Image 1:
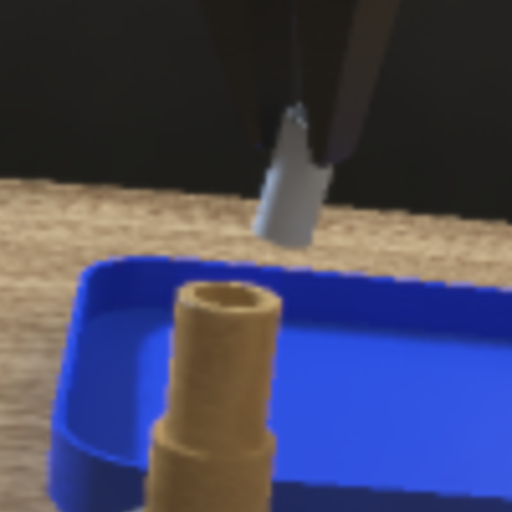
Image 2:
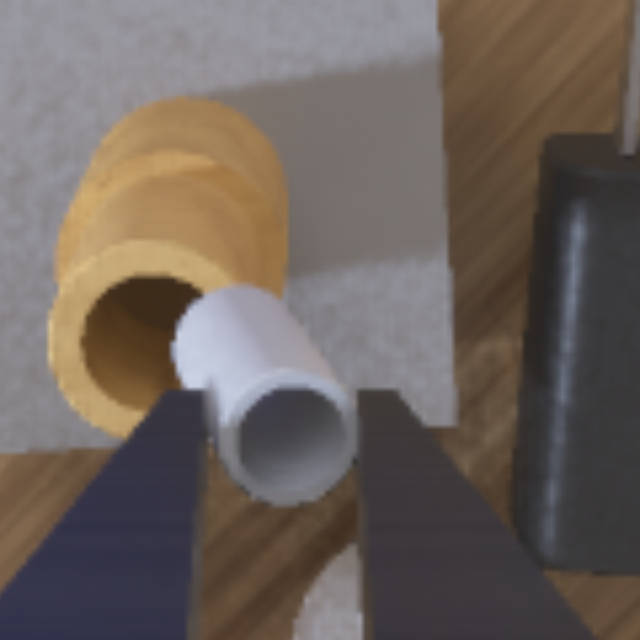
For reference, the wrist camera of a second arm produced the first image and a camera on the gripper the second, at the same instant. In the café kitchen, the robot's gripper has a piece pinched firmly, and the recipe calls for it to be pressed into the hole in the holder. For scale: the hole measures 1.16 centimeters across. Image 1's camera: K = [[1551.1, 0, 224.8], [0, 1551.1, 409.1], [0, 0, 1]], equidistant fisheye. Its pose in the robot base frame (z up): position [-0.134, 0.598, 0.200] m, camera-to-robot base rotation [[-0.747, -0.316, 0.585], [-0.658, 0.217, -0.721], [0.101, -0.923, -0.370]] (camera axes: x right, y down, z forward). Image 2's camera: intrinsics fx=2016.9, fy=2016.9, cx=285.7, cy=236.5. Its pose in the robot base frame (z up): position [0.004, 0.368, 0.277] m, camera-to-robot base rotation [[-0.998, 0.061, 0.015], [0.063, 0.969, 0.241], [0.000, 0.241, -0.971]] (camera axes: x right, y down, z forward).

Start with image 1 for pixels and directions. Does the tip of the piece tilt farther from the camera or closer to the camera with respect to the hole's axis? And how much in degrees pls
Farther, 7°

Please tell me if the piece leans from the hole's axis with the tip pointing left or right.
Left

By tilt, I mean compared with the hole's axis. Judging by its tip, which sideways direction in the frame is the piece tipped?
Left

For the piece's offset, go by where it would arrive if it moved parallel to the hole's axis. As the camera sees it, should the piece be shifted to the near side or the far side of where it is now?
the far side

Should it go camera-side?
No.
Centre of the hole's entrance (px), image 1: (229, 296)
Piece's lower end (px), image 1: (282, 235)
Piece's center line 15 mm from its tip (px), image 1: (306, 148)
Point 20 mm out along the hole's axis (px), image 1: (242, 175)
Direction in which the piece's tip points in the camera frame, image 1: [-0.24, 0.84, 0.48]
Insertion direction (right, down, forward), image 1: [-0.10, 0.92, 0.37]
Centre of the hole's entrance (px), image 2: (154, 344)
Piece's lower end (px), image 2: (237, 347)
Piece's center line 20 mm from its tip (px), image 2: (290, 437)
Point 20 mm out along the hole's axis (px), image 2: (135, 428)
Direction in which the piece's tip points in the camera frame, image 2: [-0.19, -0.23, 0.95]
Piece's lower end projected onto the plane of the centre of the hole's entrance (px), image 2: (240, 303)
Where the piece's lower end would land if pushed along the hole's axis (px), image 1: (274, 305)

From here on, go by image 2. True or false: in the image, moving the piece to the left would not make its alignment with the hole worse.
True

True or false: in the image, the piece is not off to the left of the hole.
True
